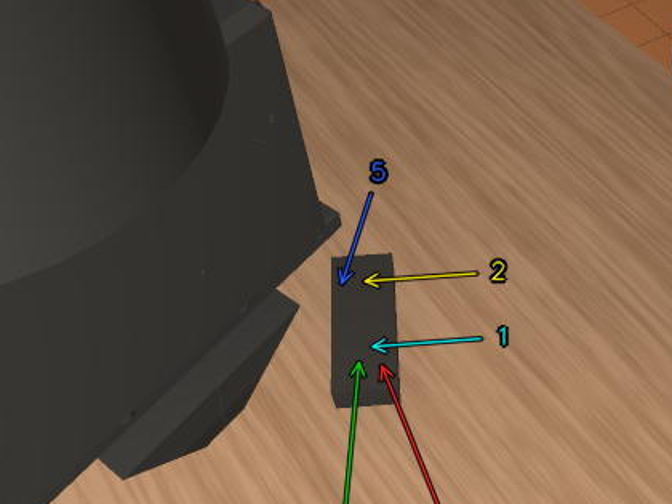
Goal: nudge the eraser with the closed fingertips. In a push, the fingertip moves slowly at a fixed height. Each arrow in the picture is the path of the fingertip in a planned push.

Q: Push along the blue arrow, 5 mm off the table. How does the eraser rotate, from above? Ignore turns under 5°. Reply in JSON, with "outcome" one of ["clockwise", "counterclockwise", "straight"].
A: {"outcome": "counterclockwise"}
